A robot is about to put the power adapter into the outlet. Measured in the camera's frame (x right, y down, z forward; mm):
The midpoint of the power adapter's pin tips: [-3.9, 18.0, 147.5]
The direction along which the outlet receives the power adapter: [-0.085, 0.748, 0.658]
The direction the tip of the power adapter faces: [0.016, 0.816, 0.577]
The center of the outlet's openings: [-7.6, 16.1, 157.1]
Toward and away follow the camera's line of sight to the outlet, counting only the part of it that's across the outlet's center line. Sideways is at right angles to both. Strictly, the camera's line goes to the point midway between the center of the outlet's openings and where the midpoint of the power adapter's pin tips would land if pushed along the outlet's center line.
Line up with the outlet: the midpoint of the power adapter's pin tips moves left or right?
left

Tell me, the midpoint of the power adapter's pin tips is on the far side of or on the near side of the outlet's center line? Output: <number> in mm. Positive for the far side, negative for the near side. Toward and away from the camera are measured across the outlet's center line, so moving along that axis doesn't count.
-8.4

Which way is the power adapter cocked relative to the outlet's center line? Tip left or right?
right

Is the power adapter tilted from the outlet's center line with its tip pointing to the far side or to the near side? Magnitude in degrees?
near side, 5.9°
